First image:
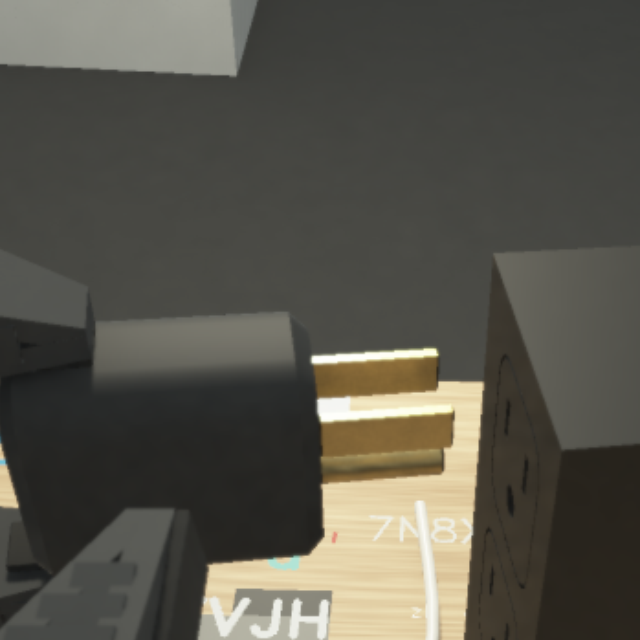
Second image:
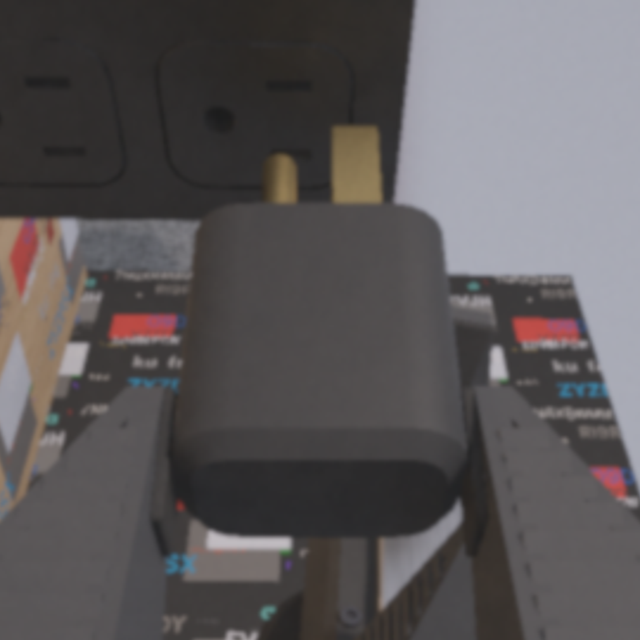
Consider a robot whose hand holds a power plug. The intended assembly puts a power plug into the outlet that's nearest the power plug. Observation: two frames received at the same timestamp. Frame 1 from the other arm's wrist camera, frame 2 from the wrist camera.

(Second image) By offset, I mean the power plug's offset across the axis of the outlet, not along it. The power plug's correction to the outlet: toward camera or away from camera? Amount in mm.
Away from camera, 0.8 mm.

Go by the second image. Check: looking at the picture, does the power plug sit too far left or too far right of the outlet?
Too far right

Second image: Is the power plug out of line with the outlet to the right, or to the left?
right
